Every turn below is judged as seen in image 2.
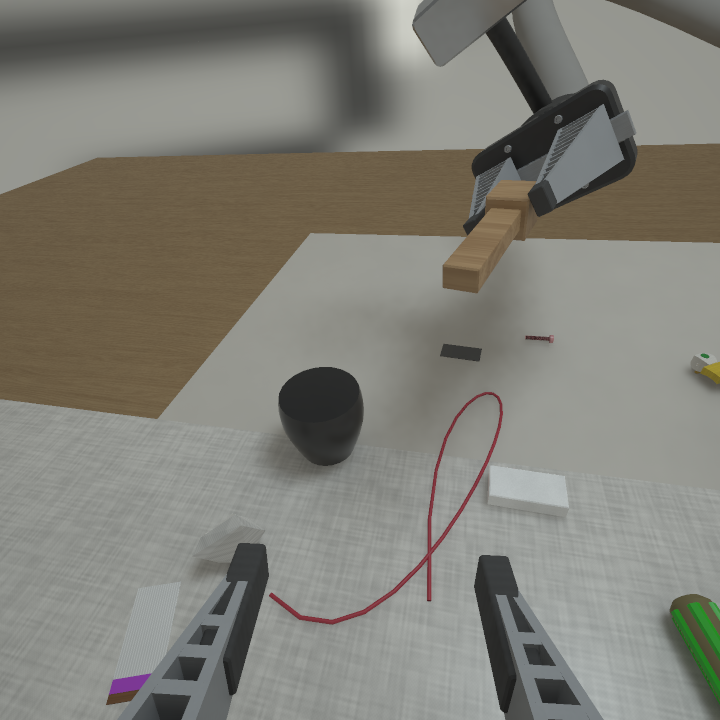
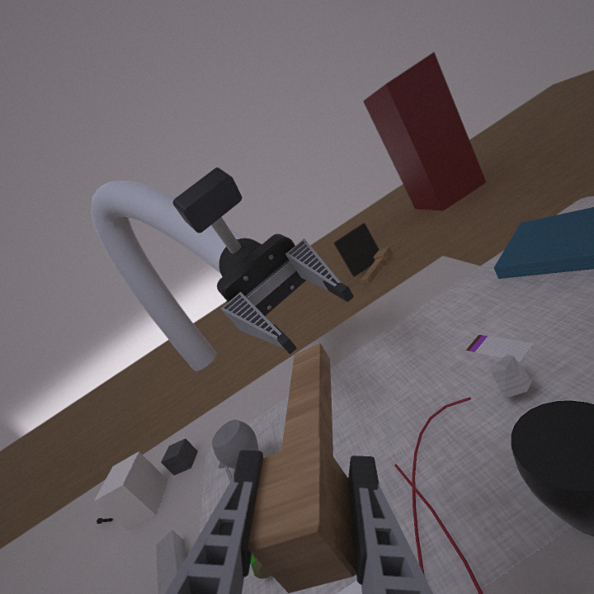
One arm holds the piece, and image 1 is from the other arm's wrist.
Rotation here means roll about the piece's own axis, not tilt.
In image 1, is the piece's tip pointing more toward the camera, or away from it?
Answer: Toward

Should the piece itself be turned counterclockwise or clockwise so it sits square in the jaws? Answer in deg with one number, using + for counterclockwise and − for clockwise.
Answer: -30

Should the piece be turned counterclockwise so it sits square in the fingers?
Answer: No
